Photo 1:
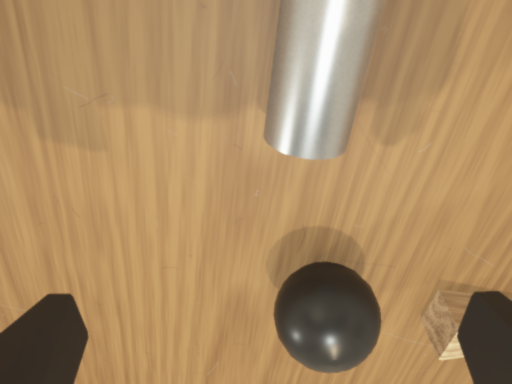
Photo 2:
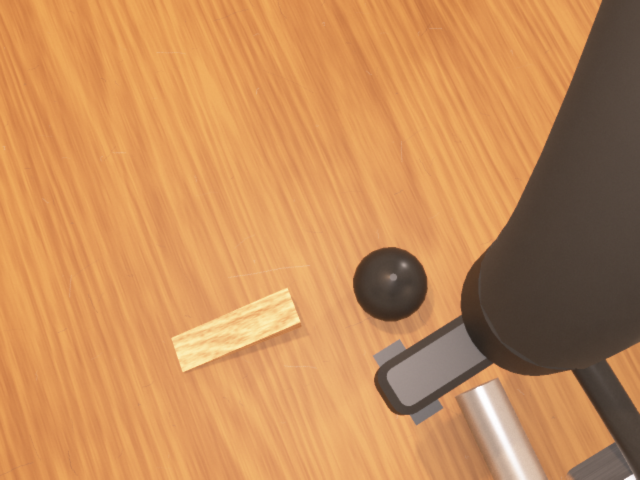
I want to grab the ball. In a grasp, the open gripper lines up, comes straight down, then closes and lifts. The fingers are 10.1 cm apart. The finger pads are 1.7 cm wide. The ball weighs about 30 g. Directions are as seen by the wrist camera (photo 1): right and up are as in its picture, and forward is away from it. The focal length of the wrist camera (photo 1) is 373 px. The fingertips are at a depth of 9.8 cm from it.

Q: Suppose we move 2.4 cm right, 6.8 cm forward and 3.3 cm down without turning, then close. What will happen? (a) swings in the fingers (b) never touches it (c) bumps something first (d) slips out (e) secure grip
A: e
